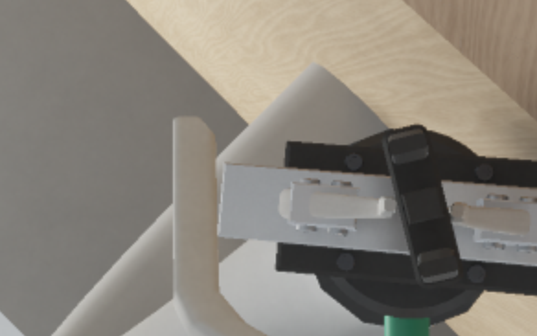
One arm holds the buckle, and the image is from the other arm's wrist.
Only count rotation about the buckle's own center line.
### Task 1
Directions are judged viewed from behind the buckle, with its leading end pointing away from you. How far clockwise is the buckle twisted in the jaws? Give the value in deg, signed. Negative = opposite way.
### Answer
18

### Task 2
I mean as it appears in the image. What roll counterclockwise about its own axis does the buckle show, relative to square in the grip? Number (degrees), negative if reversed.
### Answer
18

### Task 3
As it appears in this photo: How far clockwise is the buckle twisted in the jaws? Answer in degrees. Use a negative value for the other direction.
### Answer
-18

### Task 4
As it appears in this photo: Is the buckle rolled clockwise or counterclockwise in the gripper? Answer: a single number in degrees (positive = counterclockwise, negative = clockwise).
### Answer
18
